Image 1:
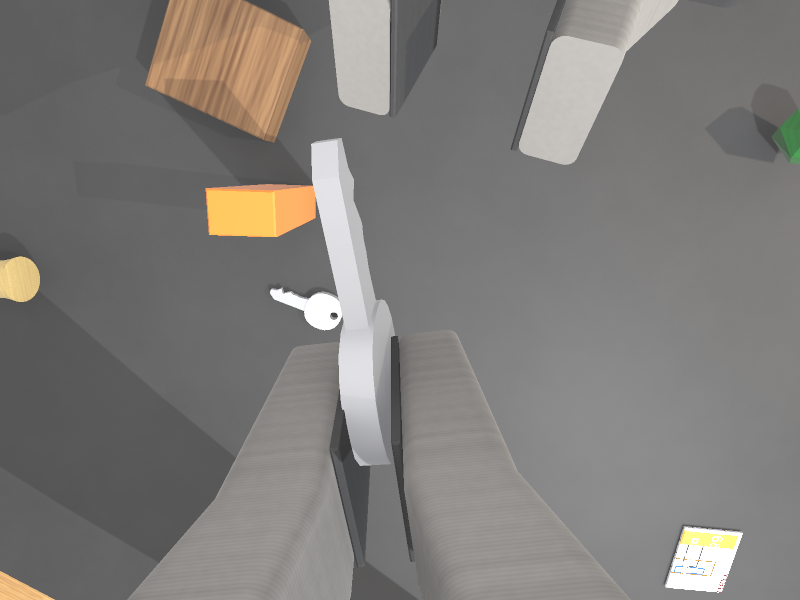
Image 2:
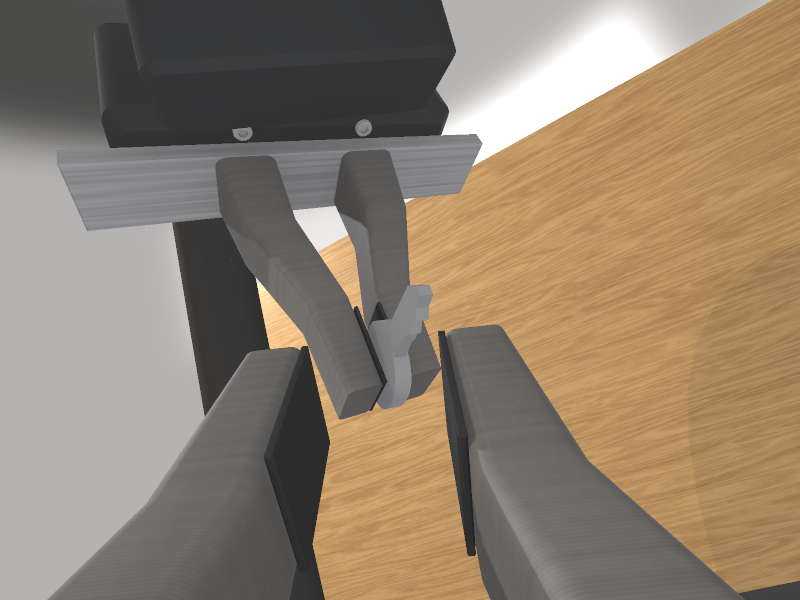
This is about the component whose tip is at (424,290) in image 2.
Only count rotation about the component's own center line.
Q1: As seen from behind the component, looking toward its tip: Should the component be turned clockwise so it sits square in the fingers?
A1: Yes
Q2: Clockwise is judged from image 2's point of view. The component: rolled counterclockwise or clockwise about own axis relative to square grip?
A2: Clockwise
